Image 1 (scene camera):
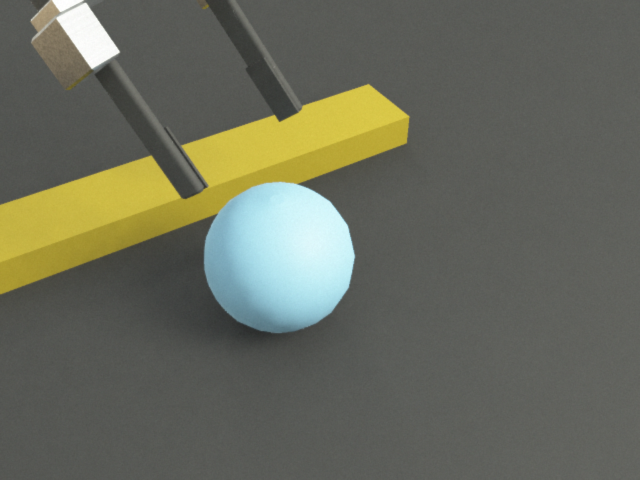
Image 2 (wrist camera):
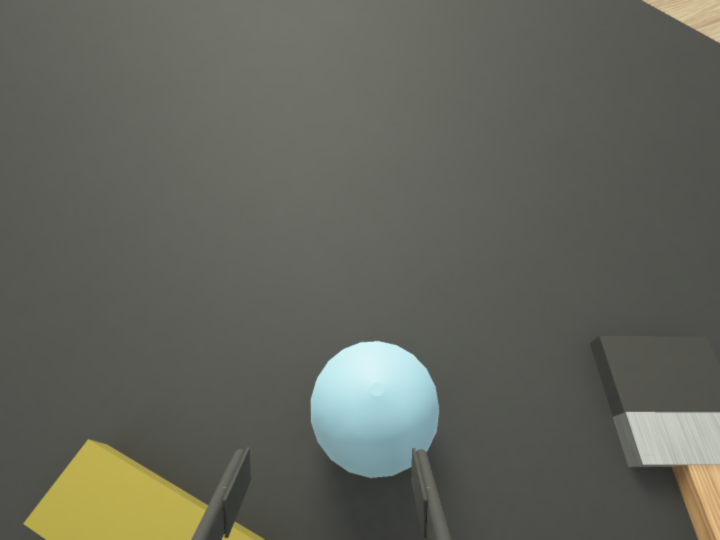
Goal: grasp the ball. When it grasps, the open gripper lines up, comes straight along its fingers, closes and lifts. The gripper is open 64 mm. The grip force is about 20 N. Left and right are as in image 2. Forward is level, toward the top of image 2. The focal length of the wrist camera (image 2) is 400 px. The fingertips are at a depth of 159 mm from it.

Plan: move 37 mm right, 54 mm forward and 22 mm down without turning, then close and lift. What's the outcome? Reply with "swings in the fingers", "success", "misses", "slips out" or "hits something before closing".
hits something before closing
